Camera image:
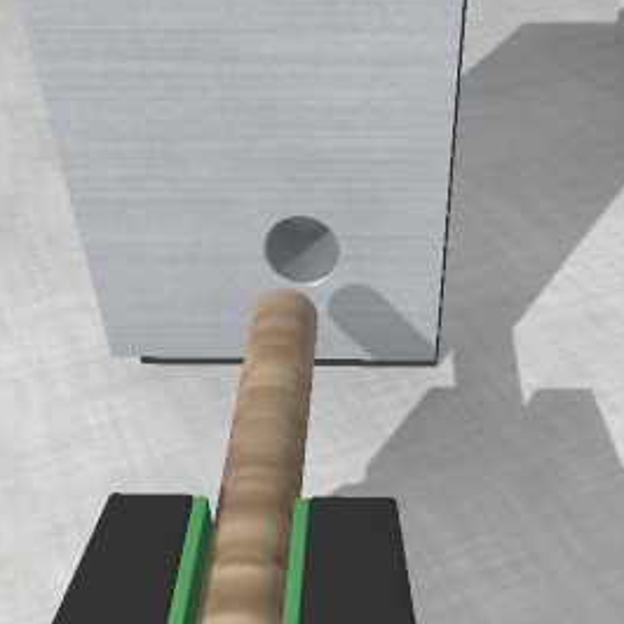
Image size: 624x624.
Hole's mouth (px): [302, 252]
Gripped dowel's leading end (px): [285, 317]
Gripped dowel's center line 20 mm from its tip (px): [270, 427]
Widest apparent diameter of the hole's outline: 74 px
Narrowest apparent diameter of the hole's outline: 65 px
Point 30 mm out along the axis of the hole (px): [283, 398]
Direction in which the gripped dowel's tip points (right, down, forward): [0.03, -0.75, 0.66]
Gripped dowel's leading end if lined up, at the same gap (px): [293, 318]
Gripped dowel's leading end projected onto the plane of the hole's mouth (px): [294, 251]
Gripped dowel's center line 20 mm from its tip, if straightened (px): [270, 427]
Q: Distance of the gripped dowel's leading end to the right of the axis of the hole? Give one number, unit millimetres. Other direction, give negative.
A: -1.0
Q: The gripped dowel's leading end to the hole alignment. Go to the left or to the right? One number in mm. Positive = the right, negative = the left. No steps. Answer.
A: 1.0
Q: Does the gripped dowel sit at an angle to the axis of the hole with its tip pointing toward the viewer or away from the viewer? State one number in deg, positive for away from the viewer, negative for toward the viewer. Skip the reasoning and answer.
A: 0
